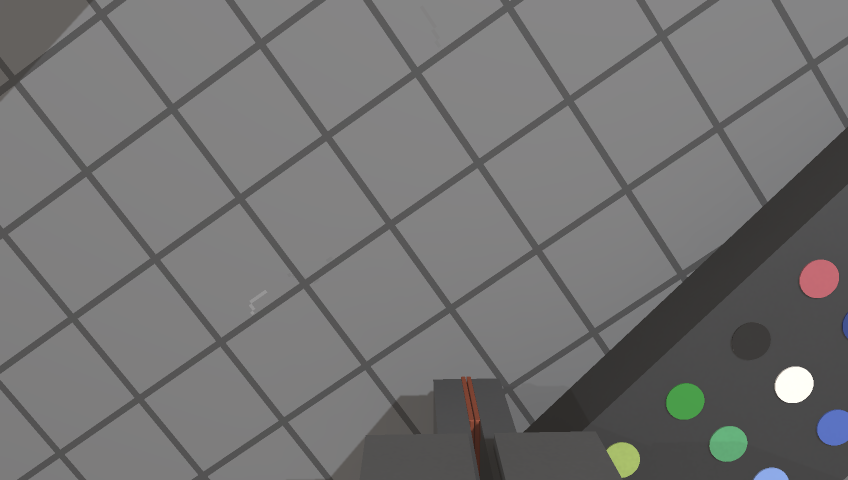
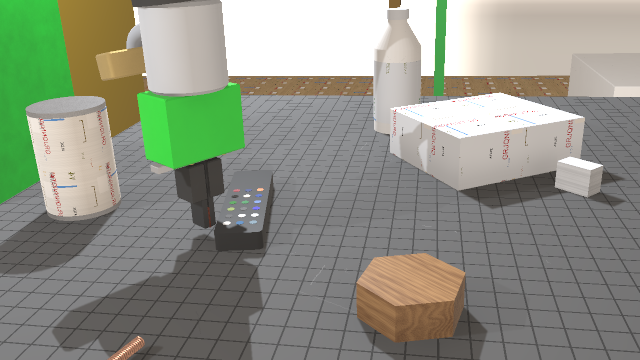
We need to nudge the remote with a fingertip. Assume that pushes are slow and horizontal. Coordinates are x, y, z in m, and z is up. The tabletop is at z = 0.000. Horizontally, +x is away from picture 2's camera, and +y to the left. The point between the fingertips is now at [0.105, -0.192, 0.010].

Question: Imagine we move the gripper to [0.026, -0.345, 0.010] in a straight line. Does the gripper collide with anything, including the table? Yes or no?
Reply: Yes
